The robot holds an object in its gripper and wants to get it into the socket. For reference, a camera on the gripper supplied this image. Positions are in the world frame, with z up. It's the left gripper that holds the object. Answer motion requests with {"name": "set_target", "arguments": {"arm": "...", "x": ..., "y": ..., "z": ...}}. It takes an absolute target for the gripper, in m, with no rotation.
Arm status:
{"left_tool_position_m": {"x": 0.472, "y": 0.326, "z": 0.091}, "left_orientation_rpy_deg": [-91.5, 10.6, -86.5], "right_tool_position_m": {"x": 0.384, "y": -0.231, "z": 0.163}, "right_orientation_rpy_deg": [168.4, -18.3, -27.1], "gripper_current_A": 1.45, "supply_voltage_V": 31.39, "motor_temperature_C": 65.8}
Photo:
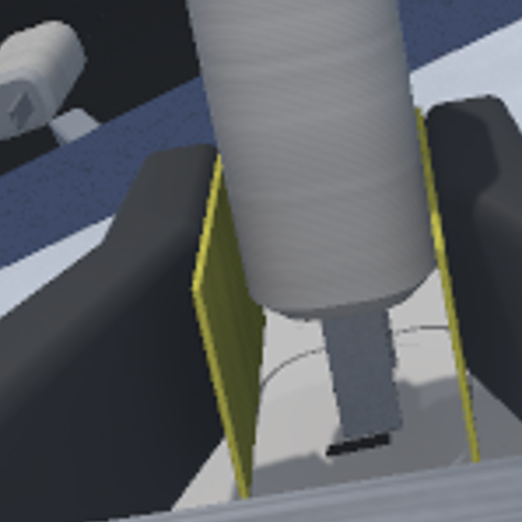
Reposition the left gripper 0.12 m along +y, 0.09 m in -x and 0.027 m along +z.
{"name": "set_target", "arguments": {"arm": "left", "x": 0.382, "y": 0.446, "z": 0.118}}
